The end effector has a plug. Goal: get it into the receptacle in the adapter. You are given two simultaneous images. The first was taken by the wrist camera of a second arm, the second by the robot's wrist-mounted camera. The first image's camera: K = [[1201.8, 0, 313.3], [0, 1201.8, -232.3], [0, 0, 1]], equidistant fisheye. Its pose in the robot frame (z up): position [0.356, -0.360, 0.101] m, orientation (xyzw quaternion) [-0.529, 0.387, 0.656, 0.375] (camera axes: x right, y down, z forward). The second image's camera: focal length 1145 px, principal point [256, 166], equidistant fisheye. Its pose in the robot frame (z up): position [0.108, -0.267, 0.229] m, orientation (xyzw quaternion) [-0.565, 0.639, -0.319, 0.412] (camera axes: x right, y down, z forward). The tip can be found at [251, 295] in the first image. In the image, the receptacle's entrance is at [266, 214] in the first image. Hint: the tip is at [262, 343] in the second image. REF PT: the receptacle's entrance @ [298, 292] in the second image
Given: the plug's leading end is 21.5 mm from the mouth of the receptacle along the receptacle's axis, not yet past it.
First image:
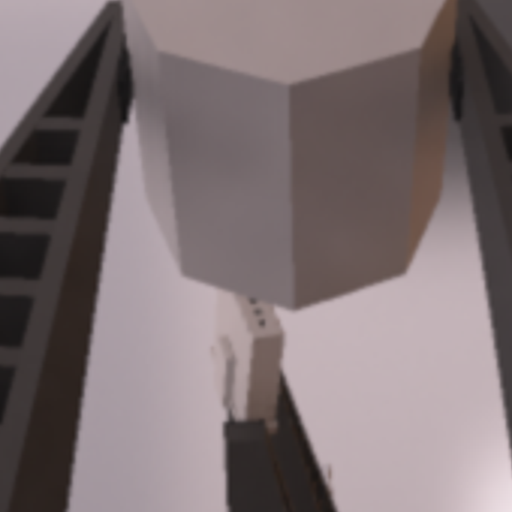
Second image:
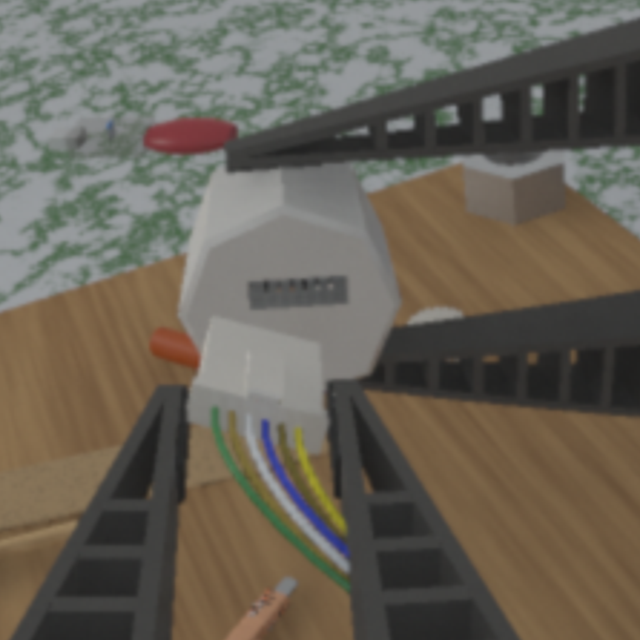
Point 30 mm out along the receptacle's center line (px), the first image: [273, 364]
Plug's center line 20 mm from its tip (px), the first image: [243, 378]
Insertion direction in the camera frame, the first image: [-0.01, -0.91, -0.42]
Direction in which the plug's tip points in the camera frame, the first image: [0.09, -0.90, -0.43]
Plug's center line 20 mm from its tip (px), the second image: [257, 406]
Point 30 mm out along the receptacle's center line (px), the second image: [305, 389]
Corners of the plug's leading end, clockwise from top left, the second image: [212, 314], [319, 342], [310, 371], [204, 344]
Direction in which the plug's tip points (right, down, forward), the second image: [0.03, -0.23, 0.97]
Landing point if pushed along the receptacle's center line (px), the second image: [262, 279]
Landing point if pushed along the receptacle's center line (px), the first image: [244, 183]
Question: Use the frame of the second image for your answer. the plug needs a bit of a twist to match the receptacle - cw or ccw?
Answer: ccw
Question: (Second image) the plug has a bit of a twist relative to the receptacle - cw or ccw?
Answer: cw
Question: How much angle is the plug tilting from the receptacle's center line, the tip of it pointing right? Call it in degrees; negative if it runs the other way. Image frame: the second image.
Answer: 1.3
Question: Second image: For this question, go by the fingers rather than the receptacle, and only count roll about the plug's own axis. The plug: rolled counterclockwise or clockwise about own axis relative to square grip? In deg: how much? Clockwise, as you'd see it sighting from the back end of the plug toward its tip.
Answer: Clockwise, 16.9°
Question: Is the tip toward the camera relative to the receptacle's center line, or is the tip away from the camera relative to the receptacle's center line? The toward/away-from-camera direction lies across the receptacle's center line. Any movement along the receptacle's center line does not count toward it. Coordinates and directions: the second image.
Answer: Toward
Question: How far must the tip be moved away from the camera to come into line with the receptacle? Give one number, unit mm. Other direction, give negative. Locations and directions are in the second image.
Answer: 2.5
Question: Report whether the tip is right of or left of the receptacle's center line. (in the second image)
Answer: Left
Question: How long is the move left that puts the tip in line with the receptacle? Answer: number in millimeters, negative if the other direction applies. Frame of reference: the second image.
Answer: -5.5
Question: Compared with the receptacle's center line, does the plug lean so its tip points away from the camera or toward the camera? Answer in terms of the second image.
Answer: Away
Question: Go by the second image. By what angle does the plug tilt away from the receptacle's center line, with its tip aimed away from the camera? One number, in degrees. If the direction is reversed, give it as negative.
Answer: 5.4
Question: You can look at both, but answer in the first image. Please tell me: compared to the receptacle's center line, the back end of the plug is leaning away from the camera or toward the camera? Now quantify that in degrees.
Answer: Away, 1.4°
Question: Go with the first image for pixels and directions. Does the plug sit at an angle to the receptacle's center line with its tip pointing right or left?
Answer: Right
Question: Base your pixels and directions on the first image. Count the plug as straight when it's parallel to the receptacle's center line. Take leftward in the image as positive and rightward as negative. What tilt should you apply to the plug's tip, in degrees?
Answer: 5.4°
